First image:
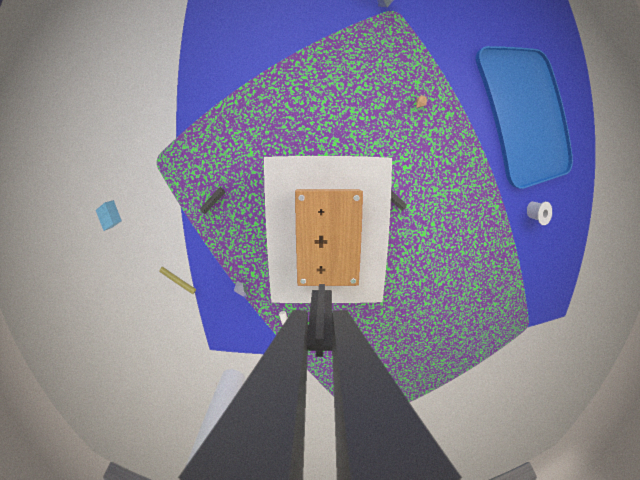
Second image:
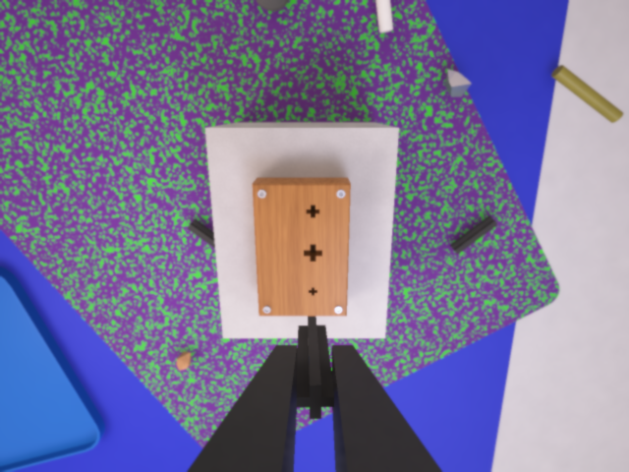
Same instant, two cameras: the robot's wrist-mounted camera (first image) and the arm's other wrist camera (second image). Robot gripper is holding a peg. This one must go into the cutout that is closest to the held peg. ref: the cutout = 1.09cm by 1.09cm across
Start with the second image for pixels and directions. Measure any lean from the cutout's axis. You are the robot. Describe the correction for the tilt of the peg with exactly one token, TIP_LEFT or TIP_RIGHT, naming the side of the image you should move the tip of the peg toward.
TIP_RIGHT
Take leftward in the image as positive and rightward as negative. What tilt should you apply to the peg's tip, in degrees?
-2°
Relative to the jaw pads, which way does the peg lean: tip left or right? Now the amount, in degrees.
2° left
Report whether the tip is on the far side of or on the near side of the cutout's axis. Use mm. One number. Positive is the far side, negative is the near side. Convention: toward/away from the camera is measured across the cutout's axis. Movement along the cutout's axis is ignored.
-2
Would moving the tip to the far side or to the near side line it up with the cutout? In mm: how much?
2 mm to the far side
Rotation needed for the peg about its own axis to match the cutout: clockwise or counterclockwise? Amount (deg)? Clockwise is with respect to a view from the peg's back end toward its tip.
0°
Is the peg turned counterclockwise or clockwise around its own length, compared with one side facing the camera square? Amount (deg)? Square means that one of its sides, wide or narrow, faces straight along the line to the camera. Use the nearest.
2° clockwise
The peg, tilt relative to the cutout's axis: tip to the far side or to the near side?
Far side
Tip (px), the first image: [321, 292]
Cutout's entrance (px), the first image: [321, 241]
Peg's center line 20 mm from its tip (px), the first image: [320, 315]
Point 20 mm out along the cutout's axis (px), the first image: [321, 249]
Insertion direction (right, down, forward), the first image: [0.00, -0.27, 0.96]
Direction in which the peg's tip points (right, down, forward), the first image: [0.03, -0.35, 0.93]
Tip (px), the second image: [311, 328]
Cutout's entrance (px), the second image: [313, 252]
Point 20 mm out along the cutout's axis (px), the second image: [312, 266]
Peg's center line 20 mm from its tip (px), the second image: [313, 358]
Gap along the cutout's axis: 85 mm
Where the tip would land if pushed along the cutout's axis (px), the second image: [312, 249]
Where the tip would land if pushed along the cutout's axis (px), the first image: [321, 244]
